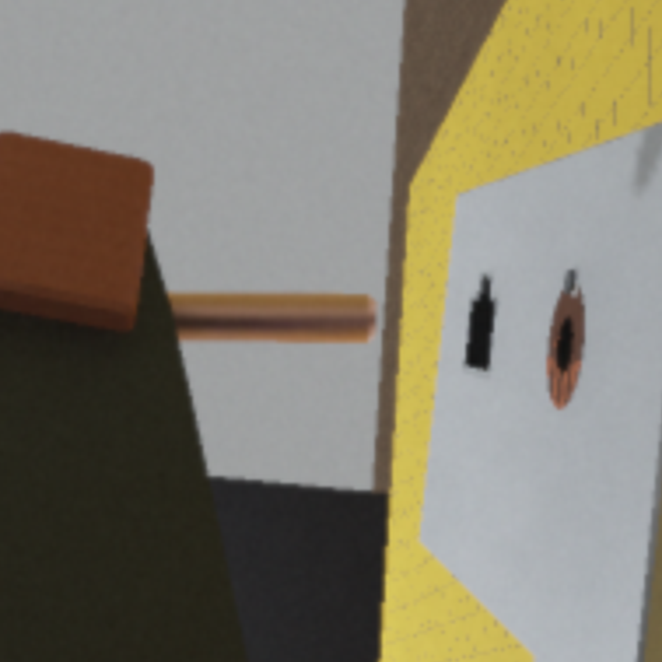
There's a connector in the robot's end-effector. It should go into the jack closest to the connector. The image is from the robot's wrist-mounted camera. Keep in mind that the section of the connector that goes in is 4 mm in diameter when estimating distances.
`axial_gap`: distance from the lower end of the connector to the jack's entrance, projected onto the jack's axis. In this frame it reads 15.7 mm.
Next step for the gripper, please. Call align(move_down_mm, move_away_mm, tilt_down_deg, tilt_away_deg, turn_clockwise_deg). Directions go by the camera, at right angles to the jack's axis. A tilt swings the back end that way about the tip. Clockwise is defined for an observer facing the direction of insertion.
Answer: align(0.5, -0.5, -6, -6, 0)
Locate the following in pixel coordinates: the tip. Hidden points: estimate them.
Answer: (375, 318)
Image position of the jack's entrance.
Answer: (565, 345)
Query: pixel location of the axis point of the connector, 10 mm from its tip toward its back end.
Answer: (251, 317)
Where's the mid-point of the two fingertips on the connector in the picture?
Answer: (51, 276)
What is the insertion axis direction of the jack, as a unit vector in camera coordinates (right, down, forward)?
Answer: [0.99, 0.11, 0.12]
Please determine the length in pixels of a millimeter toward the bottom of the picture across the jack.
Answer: 12.3
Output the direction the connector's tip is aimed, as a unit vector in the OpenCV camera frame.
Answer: [1.00, 0.01, 0.02]
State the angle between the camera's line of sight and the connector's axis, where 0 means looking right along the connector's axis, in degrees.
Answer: 87
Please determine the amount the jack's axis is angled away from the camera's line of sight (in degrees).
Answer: 74
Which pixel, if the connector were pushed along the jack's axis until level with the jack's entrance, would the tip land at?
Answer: (564, 339)
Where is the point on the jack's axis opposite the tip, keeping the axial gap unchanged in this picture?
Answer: (375, 324)
